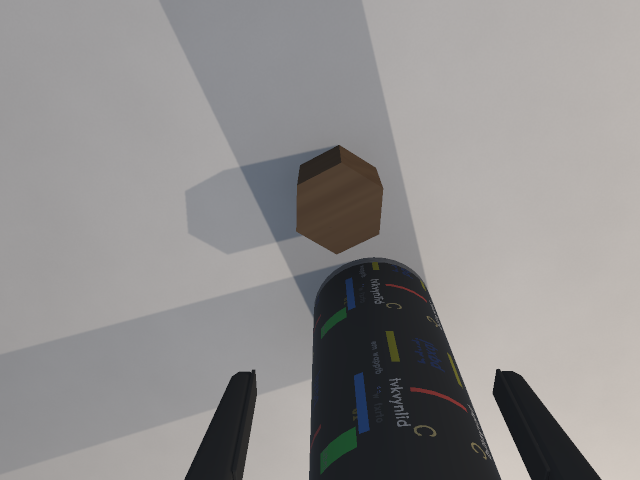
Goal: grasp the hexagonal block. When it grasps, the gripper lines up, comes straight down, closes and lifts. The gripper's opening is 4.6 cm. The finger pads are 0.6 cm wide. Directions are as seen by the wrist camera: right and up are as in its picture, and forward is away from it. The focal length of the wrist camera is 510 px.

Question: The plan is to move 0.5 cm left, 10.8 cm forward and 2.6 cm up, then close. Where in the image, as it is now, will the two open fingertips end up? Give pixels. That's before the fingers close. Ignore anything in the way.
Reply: (277, 244) and (390, 244)

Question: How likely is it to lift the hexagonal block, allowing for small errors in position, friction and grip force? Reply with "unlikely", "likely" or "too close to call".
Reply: unlikely
